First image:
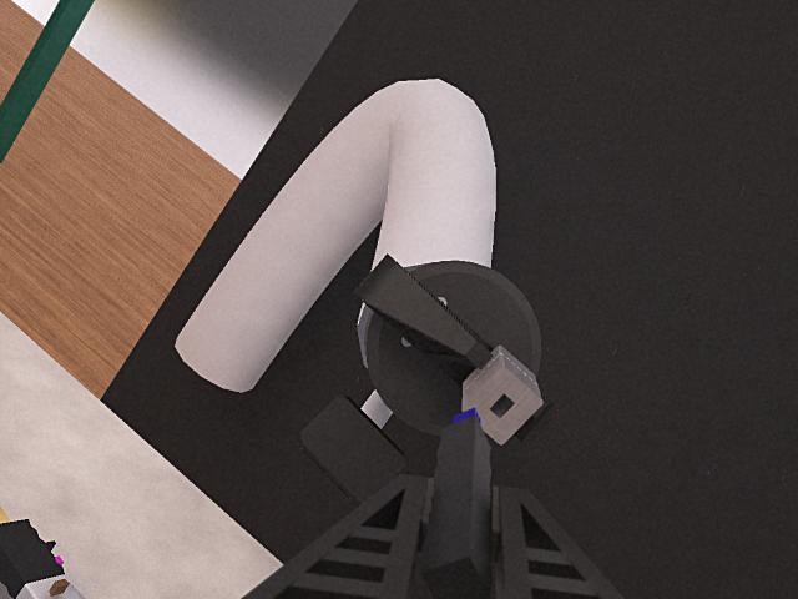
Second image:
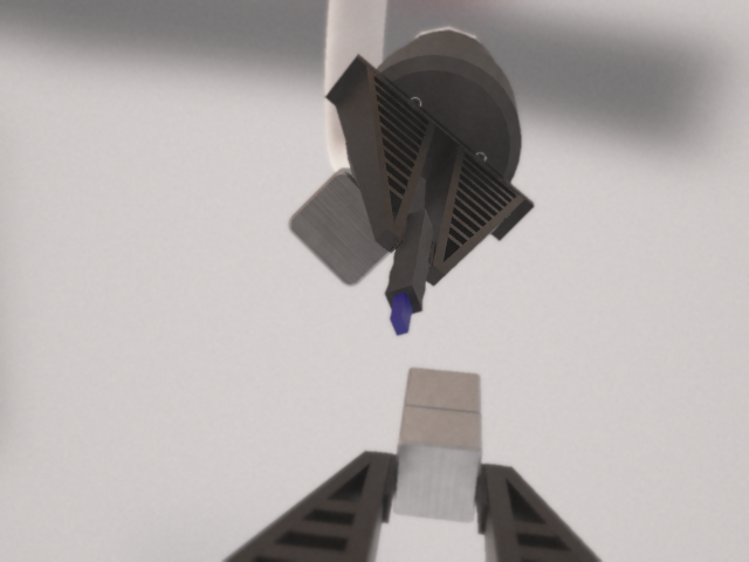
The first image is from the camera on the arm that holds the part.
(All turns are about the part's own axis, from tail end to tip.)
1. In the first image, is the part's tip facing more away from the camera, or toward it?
Away
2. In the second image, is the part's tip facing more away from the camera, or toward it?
Toward
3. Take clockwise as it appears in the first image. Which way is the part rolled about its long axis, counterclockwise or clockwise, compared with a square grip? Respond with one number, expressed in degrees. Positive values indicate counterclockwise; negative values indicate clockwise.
30
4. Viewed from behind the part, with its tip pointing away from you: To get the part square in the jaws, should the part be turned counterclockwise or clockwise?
Clockwise
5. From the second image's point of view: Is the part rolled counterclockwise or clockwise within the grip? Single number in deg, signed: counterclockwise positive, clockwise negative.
-30
